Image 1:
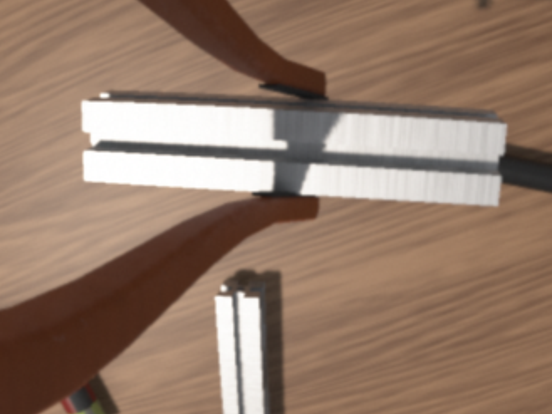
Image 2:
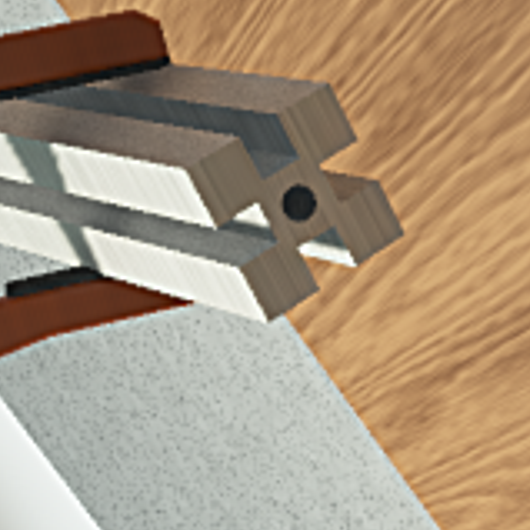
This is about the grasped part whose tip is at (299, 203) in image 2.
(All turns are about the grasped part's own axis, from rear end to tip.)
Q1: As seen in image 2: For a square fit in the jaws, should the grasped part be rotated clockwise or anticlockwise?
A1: clockwise
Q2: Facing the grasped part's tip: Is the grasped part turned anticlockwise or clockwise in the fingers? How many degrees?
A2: 14.0° anticlockwise
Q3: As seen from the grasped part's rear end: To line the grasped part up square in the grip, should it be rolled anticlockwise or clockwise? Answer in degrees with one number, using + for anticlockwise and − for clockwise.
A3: 14.0
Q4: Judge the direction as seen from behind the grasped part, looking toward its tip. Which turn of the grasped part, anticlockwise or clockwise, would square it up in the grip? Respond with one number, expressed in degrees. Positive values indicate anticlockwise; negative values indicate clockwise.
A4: 14.0
